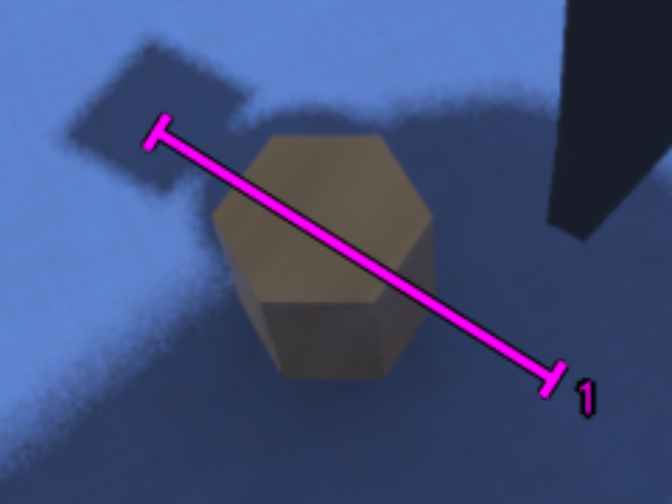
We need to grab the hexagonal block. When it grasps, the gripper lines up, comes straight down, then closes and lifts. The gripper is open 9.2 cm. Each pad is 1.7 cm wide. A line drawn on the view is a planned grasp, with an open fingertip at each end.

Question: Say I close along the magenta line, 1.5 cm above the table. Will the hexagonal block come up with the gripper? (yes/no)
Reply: yes
